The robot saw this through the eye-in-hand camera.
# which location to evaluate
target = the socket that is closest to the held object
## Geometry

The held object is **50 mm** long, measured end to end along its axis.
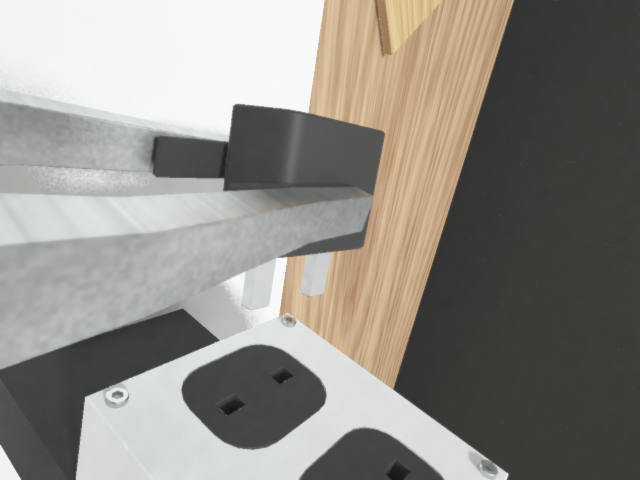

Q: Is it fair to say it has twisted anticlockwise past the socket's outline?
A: No

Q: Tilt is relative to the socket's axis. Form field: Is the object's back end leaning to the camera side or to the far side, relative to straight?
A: The back end leans 9° to the far side.

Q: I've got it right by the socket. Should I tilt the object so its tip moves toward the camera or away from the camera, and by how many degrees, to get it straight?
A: Tip away from the camera, 9°

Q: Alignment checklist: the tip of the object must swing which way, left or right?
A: left

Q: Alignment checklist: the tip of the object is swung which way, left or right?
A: right
